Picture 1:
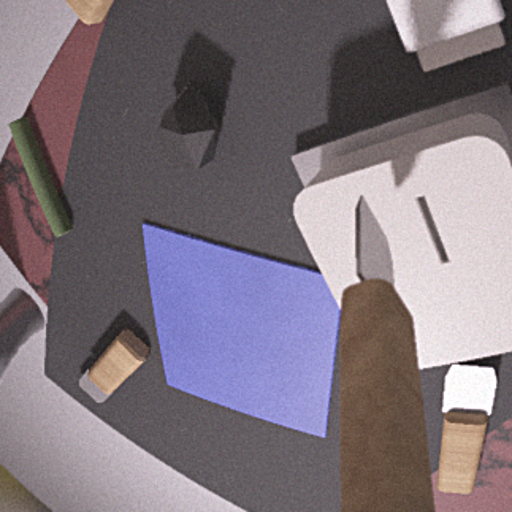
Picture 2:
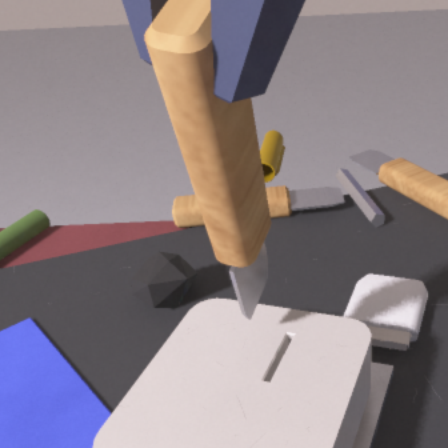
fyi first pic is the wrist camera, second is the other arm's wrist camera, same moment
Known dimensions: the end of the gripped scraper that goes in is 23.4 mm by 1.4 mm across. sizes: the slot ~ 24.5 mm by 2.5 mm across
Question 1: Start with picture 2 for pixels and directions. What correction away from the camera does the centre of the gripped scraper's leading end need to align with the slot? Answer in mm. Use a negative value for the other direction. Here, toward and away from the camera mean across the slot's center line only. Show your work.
Picture 2: leading end at [258, 299], slot at [279, 356]
Picture 1: leading end at [374, 217], slot at [433, 230]
Let g be the gap along the axis, d the offset away from picture 2's camera, and s the offset to the right in picture 2
s ≈ -3.9 mm
In picture 2 it looks 21.6 mm out along the axis: 0.73 g + 0.69 d + 0.01 s = 21.6
In picture 1 it looks 0.1 mm out along the axis: 0.48 g - 0.47 d - 0.75 s = 0.1
Solving: g = 12.2 mm, d = 18.5 mm
So: -18.5
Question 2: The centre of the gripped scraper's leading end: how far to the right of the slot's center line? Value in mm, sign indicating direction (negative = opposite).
-3.9
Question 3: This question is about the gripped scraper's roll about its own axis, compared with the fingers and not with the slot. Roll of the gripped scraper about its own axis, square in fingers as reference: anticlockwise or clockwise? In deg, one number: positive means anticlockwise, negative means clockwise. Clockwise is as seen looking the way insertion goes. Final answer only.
22
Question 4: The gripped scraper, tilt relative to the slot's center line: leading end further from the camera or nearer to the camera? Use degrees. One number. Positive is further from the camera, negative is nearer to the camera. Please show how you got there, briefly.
If it were straight, the gripped scraper would be seen about 53° from end-on
It's seen about 34° from end-on
Its back end leans 53 - 34 = 19° nearer to the camera, so its leading end points further from the camera
So: 19
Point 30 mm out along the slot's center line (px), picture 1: [421, 282]
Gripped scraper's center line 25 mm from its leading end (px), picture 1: [377, 280]
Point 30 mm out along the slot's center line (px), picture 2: [268, 288]
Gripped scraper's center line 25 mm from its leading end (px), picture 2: [248, 256]
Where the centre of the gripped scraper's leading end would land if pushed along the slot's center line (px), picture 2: [262, 324]
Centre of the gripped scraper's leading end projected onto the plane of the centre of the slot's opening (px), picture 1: [382, 200]
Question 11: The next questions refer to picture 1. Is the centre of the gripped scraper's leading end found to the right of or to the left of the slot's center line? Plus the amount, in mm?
18.5 mm left
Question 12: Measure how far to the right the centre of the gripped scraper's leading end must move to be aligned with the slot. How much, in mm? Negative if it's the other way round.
18.5
